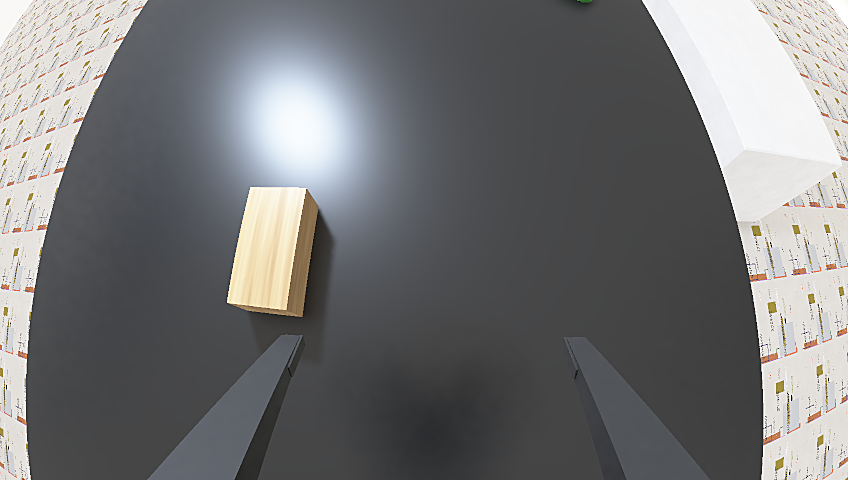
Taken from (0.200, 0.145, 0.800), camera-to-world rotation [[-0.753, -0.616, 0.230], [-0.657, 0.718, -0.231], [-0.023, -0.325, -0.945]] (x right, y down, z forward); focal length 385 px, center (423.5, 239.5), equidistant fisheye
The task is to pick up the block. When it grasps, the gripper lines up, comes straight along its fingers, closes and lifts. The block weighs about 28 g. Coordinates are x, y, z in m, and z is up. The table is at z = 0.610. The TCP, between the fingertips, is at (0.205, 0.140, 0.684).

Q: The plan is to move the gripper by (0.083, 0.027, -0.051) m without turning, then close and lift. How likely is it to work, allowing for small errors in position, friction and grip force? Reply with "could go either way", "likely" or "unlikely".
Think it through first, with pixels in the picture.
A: Open fingertips: (198, 270) and (344, 275)
Their height above the table: 0.023 m
Way in: clear.
The fingers overlap it by 0.003 m from their tips.
Width at the pads: 0.032 m
Once gripped, the pads press on it head-on.
Weight: about 28 g
Center of mass: (274, 251)
The pads can hold that.
Answer: likely

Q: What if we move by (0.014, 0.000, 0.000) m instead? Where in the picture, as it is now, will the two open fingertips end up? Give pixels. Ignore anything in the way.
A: (275, 310) and (528, 315)

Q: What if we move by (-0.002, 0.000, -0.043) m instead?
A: (340, 351) and (532, 352)

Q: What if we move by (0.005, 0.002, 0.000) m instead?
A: (289, 332) and (546, 336)

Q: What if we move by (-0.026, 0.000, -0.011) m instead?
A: (370, 395) and (605, 388)

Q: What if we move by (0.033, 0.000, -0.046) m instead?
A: (288, 298) and (469, 302)

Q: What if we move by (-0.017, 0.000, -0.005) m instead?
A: (346, 377) and (594, 373)

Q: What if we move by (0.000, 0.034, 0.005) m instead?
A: (230, 414) and (494, 432)

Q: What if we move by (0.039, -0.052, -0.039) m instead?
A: (354, 201) and (531, 202)
